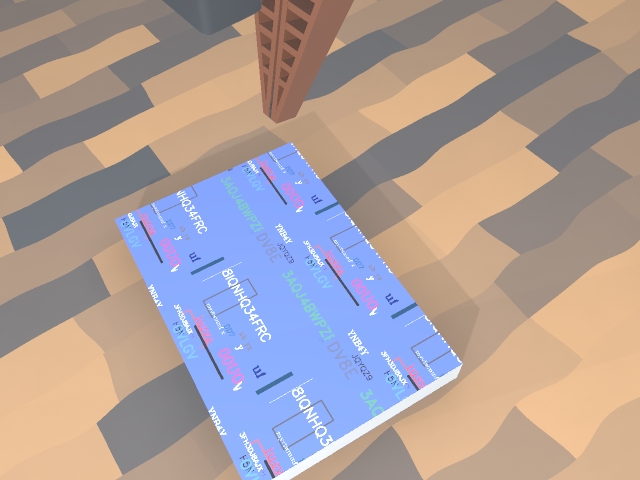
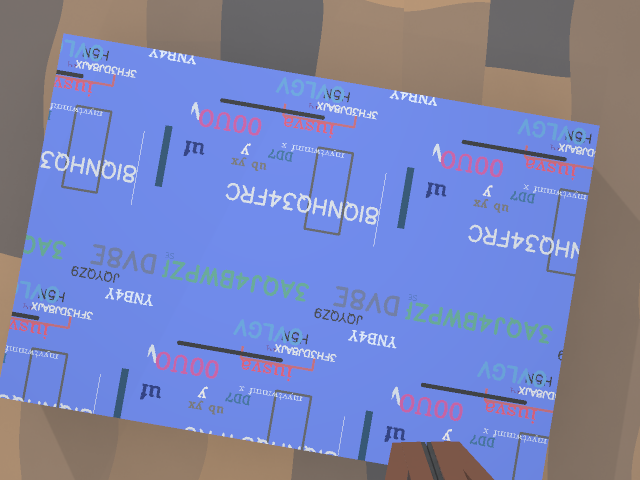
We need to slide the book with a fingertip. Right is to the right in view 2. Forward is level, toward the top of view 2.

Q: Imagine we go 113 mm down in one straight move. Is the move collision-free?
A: No.
